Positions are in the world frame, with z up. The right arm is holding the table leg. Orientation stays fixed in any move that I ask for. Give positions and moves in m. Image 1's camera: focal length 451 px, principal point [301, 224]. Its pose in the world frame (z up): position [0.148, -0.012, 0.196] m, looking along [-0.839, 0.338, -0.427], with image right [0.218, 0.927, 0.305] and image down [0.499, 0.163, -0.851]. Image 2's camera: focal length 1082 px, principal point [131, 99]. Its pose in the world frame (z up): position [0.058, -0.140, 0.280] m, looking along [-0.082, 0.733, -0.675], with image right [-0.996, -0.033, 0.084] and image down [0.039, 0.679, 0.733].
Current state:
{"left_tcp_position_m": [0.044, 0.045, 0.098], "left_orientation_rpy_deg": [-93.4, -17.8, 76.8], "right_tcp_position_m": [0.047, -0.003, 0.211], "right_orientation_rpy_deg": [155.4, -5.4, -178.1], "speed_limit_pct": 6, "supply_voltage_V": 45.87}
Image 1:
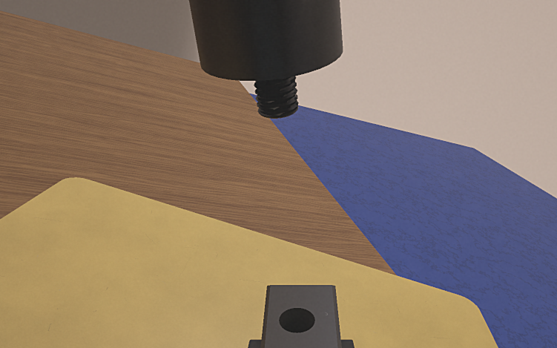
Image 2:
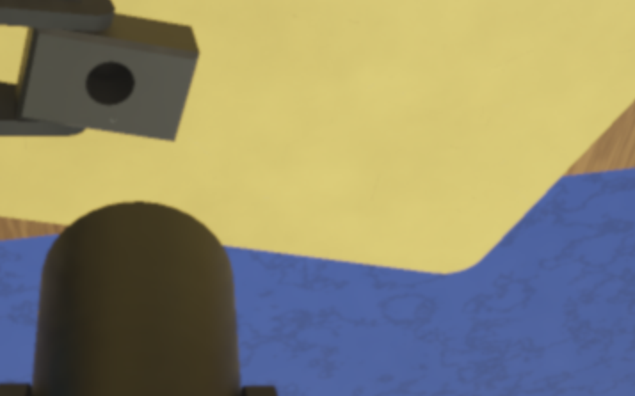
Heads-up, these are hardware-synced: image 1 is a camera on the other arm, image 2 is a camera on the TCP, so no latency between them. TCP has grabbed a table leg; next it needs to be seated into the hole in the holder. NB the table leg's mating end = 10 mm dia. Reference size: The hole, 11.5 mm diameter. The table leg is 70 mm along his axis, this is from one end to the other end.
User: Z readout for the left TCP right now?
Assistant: 0.098 m
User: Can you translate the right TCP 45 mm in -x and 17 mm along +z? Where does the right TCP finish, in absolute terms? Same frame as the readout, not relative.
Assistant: [0.002, -0.003, 0.228]
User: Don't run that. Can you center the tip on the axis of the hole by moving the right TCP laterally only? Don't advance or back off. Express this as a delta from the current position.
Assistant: [0.000, 0.004, 0.001]
